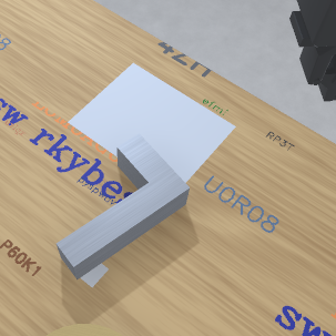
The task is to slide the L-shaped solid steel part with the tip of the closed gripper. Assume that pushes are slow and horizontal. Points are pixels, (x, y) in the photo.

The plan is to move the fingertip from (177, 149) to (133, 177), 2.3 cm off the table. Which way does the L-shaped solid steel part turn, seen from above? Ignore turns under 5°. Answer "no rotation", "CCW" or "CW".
CCW
